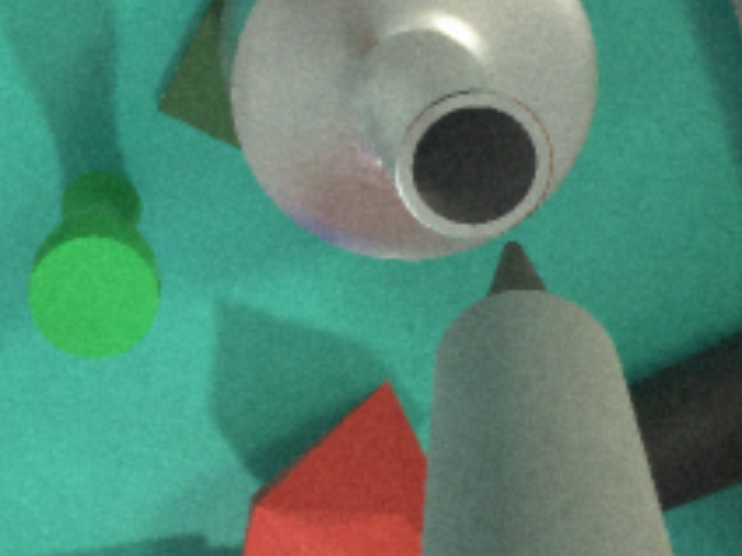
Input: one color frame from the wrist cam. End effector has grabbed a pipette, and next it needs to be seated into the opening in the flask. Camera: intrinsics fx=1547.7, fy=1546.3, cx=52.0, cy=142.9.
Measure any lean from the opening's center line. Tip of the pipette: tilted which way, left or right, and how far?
11.6° to the right

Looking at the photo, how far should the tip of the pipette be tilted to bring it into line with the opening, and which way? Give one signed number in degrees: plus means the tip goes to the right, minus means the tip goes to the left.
-11.6°

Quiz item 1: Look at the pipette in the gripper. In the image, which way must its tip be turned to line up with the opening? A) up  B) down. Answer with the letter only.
A

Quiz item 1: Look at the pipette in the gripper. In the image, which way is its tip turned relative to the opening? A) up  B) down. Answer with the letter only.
B

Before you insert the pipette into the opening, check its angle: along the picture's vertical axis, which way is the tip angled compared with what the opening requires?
Down

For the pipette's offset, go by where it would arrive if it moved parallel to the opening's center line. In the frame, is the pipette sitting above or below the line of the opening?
Below
